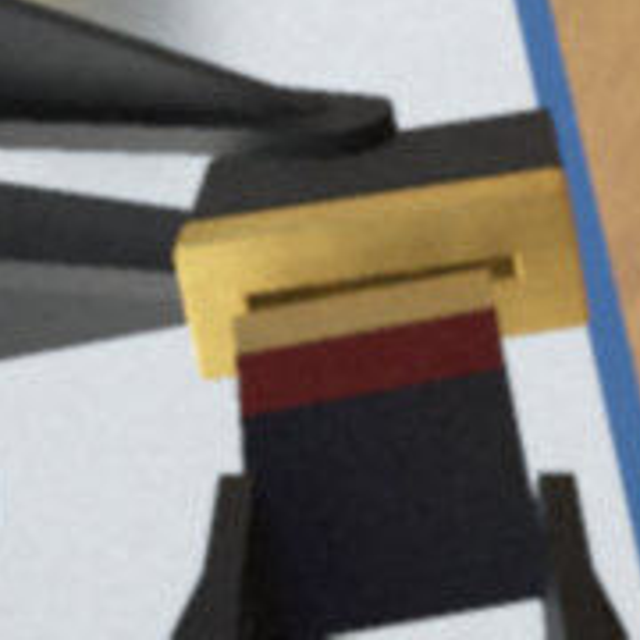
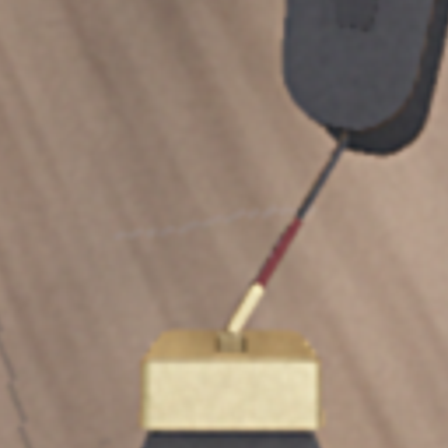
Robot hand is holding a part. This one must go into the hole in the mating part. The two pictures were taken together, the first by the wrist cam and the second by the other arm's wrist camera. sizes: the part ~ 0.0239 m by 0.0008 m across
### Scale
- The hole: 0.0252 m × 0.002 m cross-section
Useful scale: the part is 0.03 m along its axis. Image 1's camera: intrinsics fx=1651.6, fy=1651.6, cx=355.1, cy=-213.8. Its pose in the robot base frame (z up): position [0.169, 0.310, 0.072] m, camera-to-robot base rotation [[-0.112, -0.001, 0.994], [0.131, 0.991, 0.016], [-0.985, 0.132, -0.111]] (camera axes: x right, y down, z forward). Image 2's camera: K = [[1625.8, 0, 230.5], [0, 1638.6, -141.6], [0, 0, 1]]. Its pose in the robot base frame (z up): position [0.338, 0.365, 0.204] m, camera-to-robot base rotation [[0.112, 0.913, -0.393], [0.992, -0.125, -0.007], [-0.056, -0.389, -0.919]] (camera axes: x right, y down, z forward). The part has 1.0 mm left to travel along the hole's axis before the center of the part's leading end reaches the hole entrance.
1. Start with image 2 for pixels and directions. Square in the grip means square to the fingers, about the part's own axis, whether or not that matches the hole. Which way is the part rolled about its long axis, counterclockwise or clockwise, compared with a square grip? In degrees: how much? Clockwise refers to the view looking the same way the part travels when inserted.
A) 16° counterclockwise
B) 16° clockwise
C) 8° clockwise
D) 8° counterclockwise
D
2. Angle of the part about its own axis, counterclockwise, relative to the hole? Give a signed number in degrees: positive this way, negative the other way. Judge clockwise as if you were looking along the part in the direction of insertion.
0
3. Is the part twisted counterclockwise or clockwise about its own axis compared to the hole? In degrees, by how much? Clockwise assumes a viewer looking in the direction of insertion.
0°
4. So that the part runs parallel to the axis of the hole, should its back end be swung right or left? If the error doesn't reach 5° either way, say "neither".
left
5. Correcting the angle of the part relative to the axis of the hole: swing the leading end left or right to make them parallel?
right
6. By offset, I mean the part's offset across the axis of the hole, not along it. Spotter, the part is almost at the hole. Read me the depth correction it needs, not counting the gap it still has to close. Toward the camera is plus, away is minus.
-1.9 mm
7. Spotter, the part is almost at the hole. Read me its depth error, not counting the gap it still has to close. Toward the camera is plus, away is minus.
+1.9 mm
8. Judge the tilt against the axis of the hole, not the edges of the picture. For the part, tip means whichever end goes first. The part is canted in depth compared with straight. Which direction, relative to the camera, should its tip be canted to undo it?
Away from the camera
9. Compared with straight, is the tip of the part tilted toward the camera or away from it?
The tip is tilted 4° toward the camera.
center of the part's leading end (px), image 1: (360, 294)
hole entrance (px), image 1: (381, 287)
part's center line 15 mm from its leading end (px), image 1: (380, 447)
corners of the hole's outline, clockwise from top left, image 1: (246, 296), (515, 256), (518, 277), (250, 317)
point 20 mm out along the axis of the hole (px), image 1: (374, 397)
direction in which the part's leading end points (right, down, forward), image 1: [-0.11, -0.63, 0.77]
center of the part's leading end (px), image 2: (229, 331)
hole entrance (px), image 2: (230, 342)
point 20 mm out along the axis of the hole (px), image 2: (230, 106)
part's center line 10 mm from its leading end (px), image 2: (291, 228)
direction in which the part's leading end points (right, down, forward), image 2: [-0.53, 0.81, -0.24]
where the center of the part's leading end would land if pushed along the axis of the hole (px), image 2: (229, 343)
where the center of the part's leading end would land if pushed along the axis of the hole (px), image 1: (361, 289)
